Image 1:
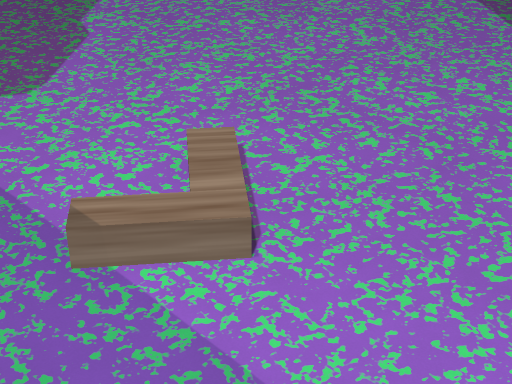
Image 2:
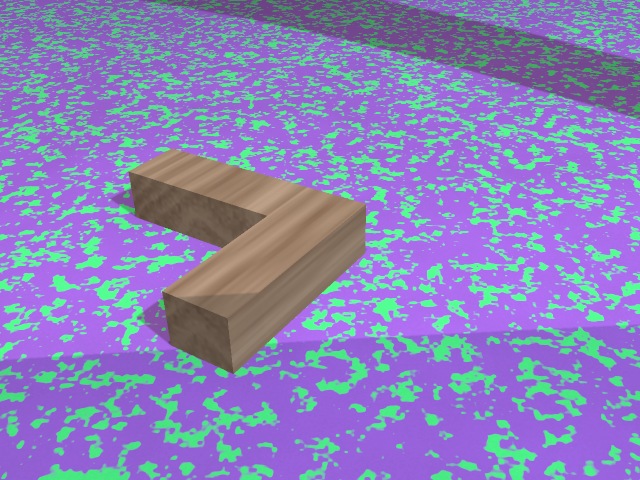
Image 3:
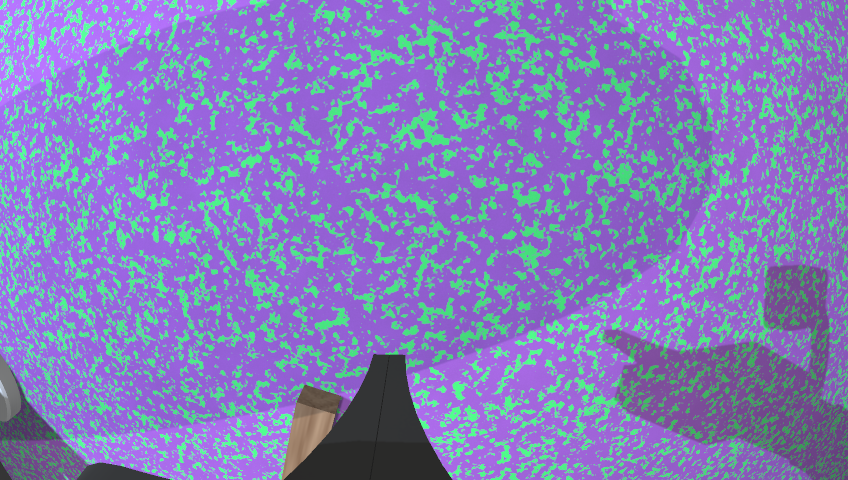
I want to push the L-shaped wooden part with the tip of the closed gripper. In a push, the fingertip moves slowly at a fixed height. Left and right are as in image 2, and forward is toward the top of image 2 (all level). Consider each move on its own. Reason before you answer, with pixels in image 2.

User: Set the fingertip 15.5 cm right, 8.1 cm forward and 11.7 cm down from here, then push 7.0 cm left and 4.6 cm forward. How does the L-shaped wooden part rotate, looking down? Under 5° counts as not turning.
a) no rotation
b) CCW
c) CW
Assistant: Center of mass: [246, 236]
Path: [460, 327] to [240, 249]
Looking along the push, its line passes 0.1 cm left of the center of mass.
That leaves almost no lever to turn it.
Answer: a

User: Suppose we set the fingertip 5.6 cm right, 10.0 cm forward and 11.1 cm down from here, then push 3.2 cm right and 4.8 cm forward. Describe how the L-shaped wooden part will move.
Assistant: Center of mass: [246, 236]
Path: [139, 281] to [251, 205]
Looking along the push, its line passes 1.2 cm left of the center of mass.
Pushing on the left turns it clockwise.
Answer: It slides, and turns clockwise by about 15° (seen from above).

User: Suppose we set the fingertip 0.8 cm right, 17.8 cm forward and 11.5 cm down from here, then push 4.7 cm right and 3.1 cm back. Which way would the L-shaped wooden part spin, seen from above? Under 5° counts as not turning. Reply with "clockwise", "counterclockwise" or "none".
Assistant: Center of mass: [246, 236]
Path: [64, 181] to [165, 216]
The line of the push goes through the center of mass.
That leaves almost no lever to turn it.
Answer: none

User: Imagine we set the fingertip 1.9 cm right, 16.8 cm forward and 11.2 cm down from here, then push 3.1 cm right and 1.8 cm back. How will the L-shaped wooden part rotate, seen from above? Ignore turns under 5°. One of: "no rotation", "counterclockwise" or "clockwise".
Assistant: Center of mass: [246, 236]
Path: [82, 186] to [152, 208]
Looking along the push, its line passes 0.1 cm left of the center of mass.
That leaves almost no lever to turn it.
Answer: no rotation
